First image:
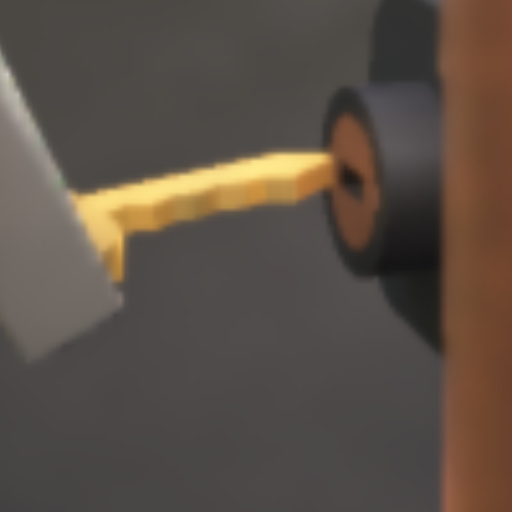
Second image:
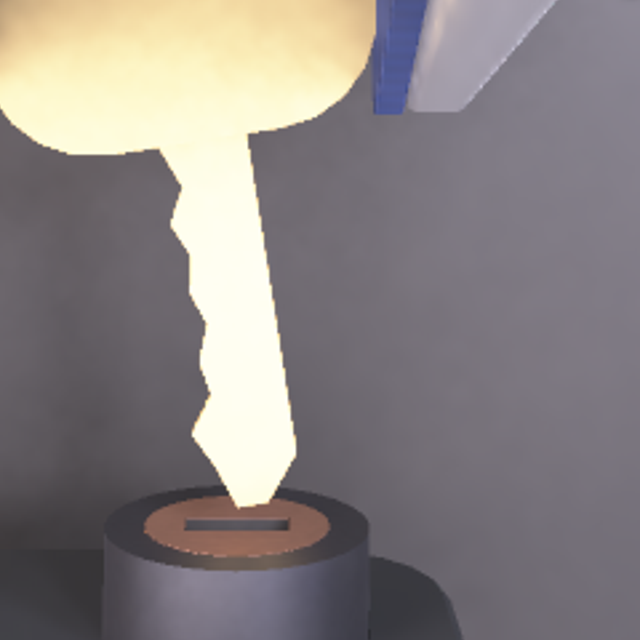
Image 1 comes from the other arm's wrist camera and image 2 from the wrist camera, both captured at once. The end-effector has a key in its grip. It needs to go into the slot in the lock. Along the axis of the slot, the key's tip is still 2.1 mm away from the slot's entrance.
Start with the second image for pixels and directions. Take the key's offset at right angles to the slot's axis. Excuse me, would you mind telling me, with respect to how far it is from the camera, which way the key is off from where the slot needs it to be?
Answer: Too near the camera
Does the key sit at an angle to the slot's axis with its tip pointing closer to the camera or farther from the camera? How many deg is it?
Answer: Closer, 3.9 degrees
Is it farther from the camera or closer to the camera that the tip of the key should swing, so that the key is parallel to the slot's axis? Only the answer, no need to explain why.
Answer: Farther
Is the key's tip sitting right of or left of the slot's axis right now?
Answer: Right
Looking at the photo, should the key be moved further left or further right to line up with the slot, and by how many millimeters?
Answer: Further left, 1 mm
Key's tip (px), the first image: (328, 168)
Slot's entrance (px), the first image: (352, 182)
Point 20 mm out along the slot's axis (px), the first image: (153, 200)
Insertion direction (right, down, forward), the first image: [0.94, -0.04, 0.33]
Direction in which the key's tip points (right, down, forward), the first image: [0.87, -0.13, 0.47]
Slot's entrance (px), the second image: (237, 524)
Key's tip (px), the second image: (253, 500)
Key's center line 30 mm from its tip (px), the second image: (186, 73)
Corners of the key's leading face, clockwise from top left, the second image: (238, 498), (267, 493), (267, 502), (237, 507)
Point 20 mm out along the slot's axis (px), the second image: (240, 240)
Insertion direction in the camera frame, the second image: [-0.01, 1.00, 0.01]
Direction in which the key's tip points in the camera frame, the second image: [0.16, 0.99, -0.05]
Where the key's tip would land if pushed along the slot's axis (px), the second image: (252, 530)
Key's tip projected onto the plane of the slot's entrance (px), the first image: (348, 166)
